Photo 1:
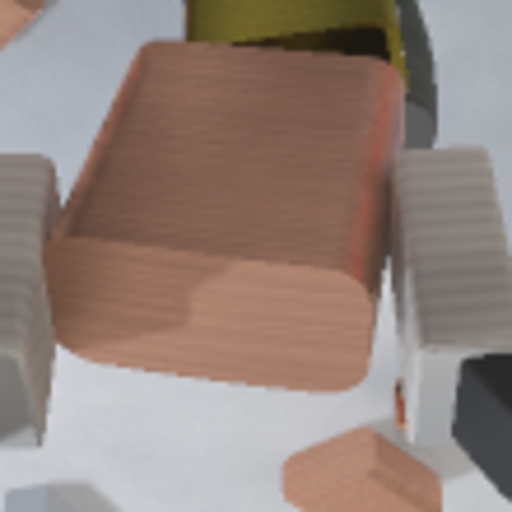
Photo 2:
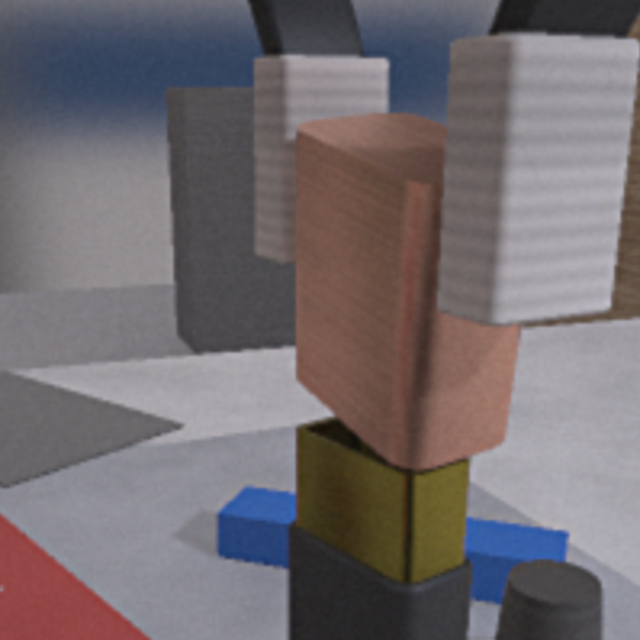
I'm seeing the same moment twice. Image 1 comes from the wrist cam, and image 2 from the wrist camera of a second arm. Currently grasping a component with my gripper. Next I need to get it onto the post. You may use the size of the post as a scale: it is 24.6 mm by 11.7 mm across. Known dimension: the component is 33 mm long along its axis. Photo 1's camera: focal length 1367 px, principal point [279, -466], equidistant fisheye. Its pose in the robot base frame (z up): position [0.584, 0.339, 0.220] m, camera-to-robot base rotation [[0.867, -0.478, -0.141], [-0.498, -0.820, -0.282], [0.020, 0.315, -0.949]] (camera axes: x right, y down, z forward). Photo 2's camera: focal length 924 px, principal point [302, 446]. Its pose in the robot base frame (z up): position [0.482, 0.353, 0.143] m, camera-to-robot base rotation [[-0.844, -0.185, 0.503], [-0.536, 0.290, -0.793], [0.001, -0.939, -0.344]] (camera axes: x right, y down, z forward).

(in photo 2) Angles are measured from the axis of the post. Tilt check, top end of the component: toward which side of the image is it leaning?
Right
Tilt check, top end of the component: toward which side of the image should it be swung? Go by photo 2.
Left
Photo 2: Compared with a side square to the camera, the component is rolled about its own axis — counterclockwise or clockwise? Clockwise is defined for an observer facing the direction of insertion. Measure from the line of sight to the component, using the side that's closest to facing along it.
Counterclockwise
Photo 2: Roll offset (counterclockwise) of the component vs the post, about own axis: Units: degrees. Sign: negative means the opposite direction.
-9
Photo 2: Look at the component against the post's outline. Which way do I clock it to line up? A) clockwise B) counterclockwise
B
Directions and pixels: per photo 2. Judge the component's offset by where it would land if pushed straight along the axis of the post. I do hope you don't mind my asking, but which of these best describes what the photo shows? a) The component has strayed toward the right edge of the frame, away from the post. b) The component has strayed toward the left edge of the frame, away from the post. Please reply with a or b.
a
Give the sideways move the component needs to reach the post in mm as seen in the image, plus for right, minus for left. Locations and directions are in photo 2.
-1.9 mm
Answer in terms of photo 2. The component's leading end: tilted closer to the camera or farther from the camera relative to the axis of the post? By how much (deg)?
Farther, 12°
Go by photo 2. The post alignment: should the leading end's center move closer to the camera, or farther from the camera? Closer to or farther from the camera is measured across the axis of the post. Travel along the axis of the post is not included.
Farther
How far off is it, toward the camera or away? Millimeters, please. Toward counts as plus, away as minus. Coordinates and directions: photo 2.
+2.7 mm
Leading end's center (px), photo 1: [267, 109]
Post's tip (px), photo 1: [296, 73]
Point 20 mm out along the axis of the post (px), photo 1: [302, 197]
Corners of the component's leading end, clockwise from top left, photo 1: [130, 33], [407, 57], [402, 179], [139, 153]
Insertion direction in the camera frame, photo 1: [-0.02, -0.31, 0.95]
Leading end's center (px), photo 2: [394, 404]
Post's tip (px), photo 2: [379, 441]
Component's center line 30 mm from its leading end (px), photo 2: [411, 174]
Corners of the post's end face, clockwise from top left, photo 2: [291, 426], [353, 410], [476, 457], [411, 478]
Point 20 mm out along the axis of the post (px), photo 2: [384, 294]
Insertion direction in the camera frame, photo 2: [0.00, 0.94, 0.34]
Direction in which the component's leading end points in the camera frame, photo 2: [-0.01, 0.85, 0.53]
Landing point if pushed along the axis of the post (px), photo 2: [393, 448]
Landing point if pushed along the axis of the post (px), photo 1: [267, 73]
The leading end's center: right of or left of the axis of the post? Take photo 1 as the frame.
Left
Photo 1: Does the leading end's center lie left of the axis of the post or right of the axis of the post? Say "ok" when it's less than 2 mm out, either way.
Left
